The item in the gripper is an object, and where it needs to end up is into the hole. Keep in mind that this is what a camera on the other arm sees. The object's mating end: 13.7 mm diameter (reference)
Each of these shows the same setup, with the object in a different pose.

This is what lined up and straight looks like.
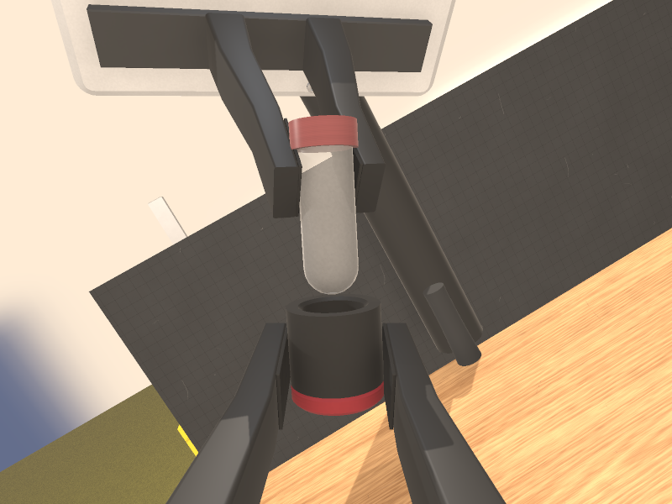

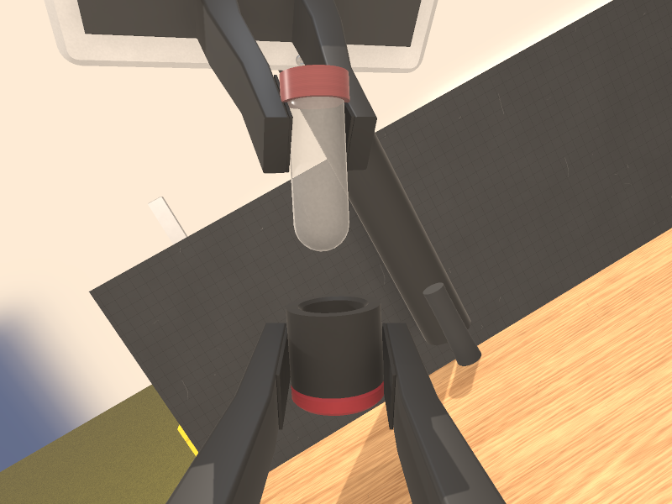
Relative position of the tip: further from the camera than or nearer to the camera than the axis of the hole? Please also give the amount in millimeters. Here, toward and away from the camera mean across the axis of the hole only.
further, 0.1 mm
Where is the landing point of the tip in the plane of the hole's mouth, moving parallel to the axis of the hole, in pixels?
(326, 304)
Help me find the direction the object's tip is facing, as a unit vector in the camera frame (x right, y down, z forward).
[0.05, 0.99, 0.12]

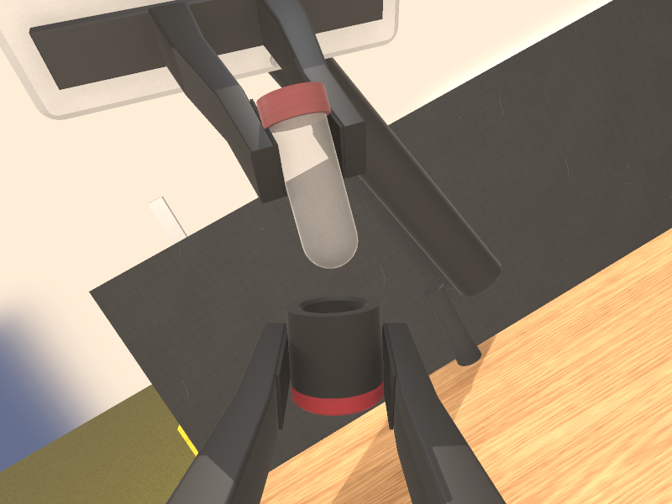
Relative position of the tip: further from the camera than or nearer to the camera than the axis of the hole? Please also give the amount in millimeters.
nearer, 2.3 mm
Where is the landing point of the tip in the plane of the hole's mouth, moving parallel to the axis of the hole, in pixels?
(339, 305)
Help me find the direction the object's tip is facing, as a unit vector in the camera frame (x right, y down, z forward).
[0.26, 0.96, 0.11]

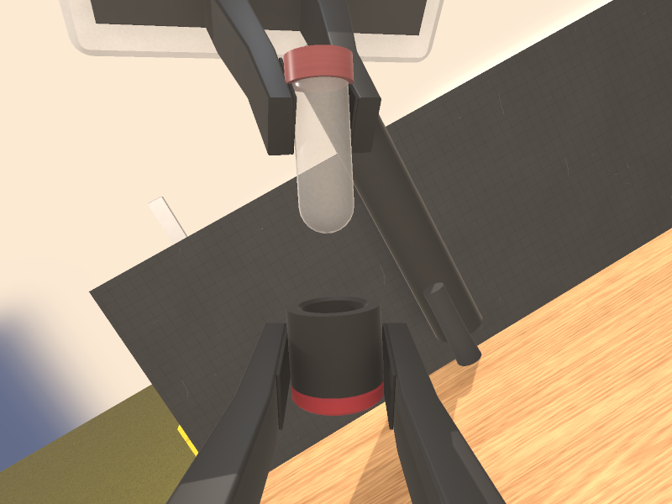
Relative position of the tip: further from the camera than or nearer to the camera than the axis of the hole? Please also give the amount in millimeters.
further, 0.7 mm
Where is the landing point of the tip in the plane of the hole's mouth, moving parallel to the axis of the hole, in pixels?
(332, 303)
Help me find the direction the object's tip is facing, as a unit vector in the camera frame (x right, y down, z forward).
[0.05, 0.99, 0.12]

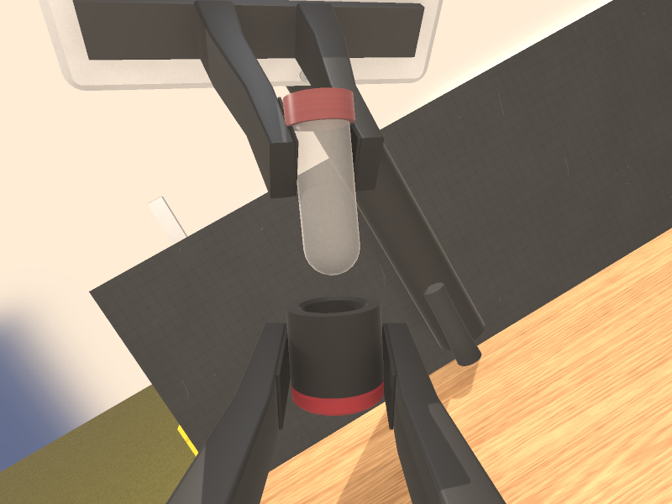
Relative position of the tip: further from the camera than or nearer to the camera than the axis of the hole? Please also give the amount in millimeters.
nearer, 2.8 mm
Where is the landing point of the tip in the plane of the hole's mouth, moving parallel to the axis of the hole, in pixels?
(336, 306)
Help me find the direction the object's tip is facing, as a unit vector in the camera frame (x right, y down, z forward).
[0.09, 0.99, 0.11]

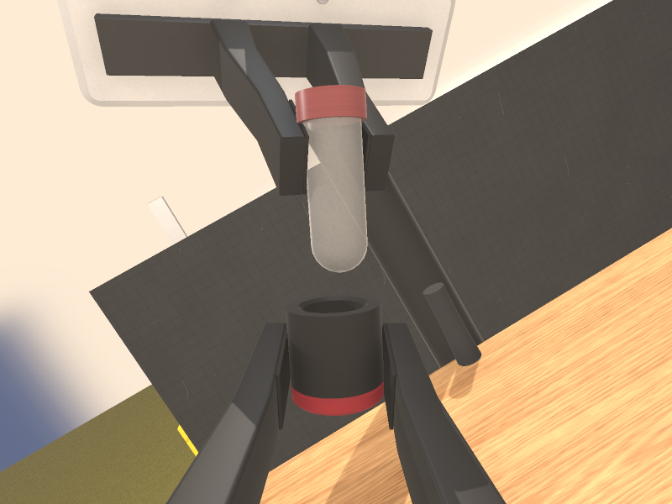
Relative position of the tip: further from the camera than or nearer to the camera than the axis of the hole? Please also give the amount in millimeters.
nearer, 2.2 mm
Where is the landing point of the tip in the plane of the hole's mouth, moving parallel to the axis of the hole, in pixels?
(342, 305)
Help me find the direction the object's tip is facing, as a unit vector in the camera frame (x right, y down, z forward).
[0.06, 0.99, 0.14]
